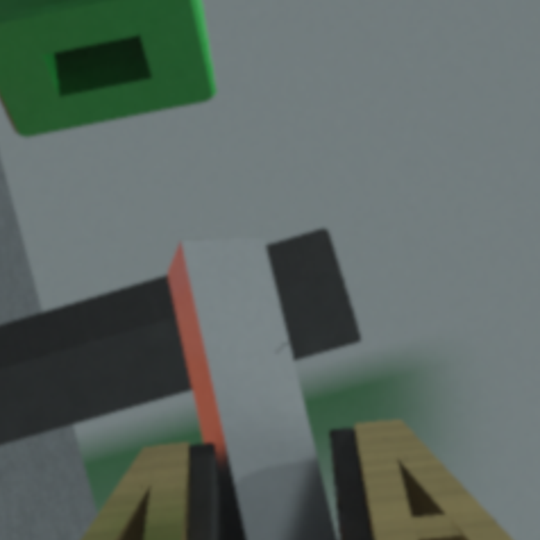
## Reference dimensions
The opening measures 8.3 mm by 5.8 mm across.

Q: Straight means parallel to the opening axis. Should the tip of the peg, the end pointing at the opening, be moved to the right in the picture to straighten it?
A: Yes
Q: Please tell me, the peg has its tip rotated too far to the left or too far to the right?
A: Too far to the left.
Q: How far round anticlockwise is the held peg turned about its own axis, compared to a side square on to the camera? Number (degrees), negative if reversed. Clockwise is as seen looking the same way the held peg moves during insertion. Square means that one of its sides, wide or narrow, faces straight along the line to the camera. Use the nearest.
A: -22.2
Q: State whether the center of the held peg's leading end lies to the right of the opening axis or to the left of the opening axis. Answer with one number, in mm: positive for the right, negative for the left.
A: 8
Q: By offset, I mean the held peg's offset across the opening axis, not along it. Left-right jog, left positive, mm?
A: 8 mm
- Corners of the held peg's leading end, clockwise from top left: [180, 238], [263, 237], [247, 268], [166, 270]
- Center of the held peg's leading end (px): [214, 254]
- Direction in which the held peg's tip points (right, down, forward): [-0.20, -0.92, 0.34]
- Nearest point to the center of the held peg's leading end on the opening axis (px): [120, 236]
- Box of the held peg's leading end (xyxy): [166, 237, 263, 270]
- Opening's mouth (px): [98, 66]
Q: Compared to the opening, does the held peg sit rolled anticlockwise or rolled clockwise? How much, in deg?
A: 23.5° clockwise
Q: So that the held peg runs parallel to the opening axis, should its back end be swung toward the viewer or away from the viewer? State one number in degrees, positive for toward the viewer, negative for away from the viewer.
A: -0.6
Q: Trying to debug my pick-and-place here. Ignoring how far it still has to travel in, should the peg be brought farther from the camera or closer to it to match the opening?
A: Closer
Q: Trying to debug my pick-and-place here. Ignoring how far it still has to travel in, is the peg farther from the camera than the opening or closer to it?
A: Farther
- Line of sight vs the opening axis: 52.3°
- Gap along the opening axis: 17 mm
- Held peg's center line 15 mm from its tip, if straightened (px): [239, 415]
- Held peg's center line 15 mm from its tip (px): [251, 412]
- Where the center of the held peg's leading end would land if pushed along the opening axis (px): [189, 90]
